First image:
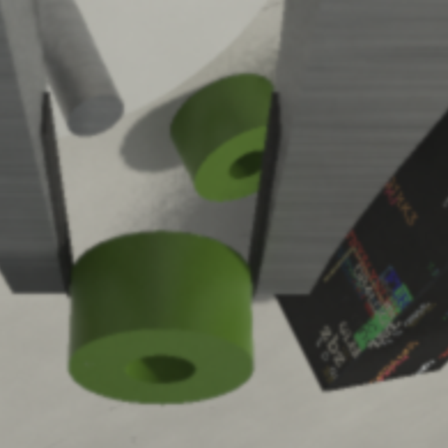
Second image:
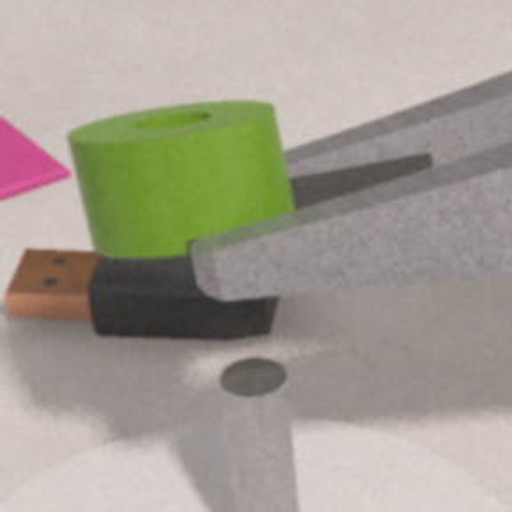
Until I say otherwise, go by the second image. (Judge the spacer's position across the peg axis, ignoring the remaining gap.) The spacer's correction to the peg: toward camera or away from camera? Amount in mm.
Away from camera, 1 mm.
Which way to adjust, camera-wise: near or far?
Far.
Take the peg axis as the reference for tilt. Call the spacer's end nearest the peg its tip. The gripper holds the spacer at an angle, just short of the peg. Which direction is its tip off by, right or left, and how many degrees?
Right, 5 degrees
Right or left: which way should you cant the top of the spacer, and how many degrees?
Right, 5 degrees
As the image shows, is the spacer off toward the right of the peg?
No
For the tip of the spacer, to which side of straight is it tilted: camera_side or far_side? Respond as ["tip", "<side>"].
["tip", "camera_side"]
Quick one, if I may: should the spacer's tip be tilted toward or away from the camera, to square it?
Away
